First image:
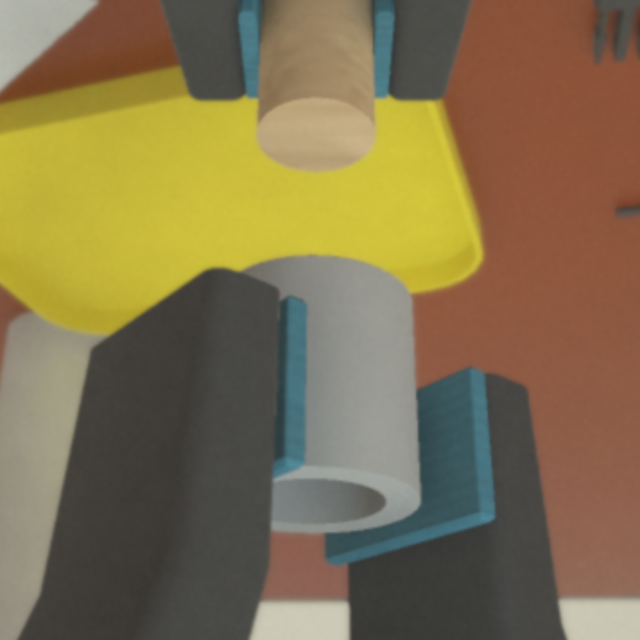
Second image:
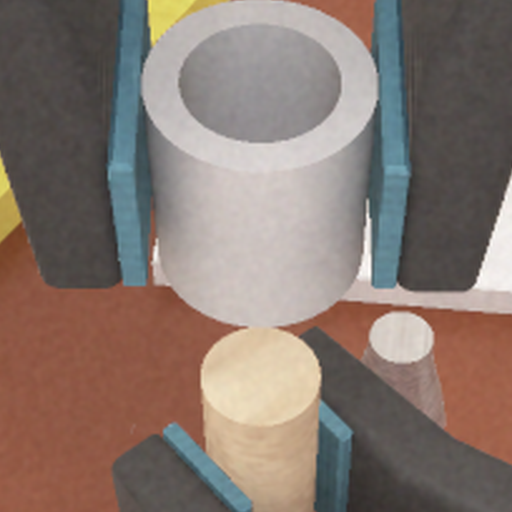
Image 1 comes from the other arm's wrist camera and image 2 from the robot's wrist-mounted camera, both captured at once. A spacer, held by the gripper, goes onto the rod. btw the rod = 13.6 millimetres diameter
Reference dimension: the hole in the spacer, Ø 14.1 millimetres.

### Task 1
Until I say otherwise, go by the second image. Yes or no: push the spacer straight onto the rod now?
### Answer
Yes. It's lined up and straight, so slide it straight on.

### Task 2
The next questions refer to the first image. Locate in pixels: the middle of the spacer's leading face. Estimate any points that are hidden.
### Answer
(313,304)

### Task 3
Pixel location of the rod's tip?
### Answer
(316,136)

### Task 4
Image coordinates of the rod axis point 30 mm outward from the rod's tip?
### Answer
(314,377)

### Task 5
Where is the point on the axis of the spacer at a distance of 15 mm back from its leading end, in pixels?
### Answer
(312,440)

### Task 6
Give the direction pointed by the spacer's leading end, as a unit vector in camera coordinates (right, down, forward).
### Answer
[0.00, -0.88, 0.48]

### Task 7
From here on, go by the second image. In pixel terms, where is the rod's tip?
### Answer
(260,375)

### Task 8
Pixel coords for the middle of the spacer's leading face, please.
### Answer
(261,246)

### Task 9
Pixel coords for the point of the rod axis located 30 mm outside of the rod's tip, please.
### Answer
(258,188)

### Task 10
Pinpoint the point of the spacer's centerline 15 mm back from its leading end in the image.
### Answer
(260,135)

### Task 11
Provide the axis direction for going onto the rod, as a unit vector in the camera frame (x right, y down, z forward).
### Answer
[-0.02, 0.45, 0.89]

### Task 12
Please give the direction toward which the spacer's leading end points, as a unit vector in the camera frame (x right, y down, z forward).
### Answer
[-0.02, 0.45, 0.89]

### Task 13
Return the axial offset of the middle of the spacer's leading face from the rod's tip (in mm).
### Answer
22

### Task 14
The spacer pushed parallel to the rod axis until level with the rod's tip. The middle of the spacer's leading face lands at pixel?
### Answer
(262,375)

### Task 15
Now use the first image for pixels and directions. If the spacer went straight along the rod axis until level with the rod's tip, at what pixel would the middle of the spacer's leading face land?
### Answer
(314,136)

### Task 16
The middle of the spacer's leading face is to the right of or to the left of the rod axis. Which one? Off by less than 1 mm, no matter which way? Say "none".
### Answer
none

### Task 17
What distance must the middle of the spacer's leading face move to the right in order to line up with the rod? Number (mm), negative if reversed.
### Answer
0
